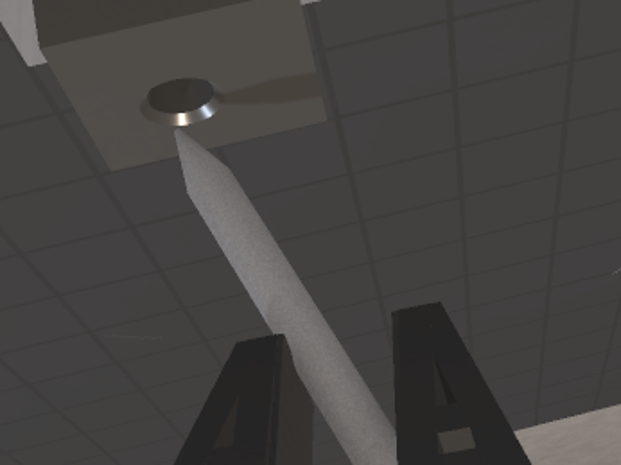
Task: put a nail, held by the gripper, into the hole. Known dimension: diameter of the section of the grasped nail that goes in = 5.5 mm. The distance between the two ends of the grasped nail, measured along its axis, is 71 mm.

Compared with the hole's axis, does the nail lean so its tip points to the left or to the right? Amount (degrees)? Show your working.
Tip at [177, 130]
30 mm back along its center line: [300, 328]
If it were straight, that would be at [222, 365]
The difference has a component of 82.5 px to the right
At about 9.33 px/mm, that's 82.5 / 9.33 = 8.8 mm
Its rear end leans asin(8.8 / 30) = 17° that way, so its tip points to the left
So: Left, 17 deg
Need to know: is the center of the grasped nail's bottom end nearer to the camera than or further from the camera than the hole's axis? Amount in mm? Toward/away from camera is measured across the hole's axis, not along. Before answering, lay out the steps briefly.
Tip at [177, 130], hole at [182, 102]
Gap along the axis ≈ 3.5 mm
Pushed straight in, it lands at [172, 105]
Its miss has a component of 1.7 px further from the camera
Scale that way ≈ 4.64 px/mm
Offset = 1.7 / 4.64 = 0.4 mm
So: Further, 0.4 mm
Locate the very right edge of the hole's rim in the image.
[215, 97]
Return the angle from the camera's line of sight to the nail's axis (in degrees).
55 deg
